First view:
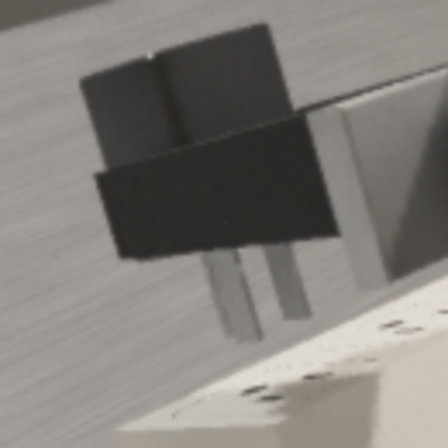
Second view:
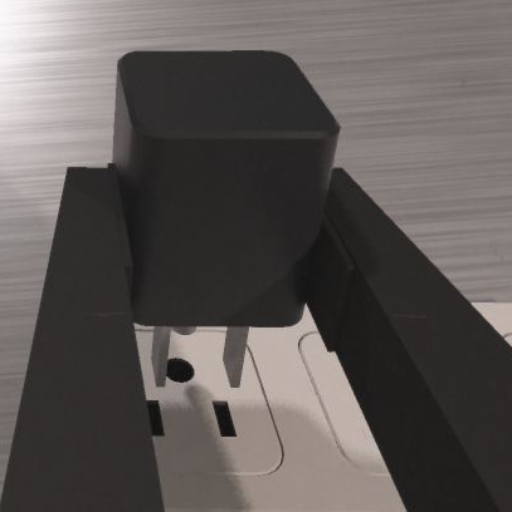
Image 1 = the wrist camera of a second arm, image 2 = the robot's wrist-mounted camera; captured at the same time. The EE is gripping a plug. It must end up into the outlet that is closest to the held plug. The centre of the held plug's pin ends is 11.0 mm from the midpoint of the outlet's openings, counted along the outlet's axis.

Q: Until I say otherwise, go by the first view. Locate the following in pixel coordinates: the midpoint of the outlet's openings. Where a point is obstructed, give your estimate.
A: [273, 388]

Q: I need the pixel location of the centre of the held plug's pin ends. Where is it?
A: [257, 333]

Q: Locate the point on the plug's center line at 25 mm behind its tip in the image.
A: [218, 204]

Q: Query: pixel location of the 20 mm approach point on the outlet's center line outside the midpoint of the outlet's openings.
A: [243, 287]

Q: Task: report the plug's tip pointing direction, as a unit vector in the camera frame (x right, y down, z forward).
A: [0.29, 0.95, 0.13]

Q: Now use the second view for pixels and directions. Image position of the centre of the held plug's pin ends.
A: [188, 351]

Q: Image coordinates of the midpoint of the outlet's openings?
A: [183, 394]

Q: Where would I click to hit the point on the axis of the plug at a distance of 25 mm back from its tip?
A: [201, 241]

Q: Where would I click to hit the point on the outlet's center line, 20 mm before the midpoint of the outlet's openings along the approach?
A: [193, 314]

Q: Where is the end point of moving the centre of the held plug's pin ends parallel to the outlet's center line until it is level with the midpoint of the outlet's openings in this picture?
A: [183, 394]

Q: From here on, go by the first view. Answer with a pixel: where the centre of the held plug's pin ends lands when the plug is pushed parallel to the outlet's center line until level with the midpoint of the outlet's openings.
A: [273, 388]

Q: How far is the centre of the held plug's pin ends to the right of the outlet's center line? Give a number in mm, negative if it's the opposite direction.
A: 0.0

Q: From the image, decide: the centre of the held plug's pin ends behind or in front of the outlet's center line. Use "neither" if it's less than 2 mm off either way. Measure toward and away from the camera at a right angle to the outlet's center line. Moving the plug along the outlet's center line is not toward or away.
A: neither

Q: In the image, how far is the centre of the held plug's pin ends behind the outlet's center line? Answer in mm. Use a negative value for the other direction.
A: 0.0

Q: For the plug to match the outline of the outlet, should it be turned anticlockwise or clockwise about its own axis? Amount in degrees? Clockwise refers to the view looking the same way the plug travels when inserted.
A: 0°
